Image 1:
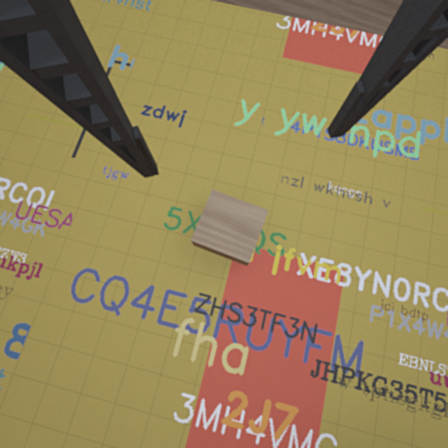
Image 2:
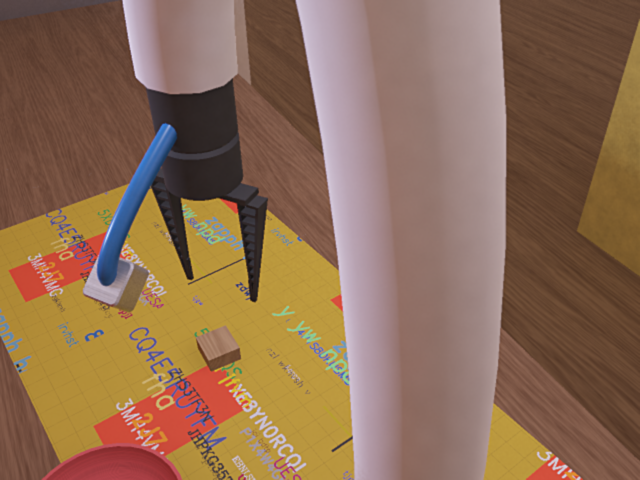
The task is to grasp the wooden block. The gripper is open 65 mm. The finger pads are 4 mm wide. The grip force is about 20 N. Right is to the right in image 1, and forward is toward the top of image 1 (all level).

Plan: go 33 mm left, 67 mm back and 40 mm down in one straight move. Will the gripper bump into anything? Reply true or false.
false
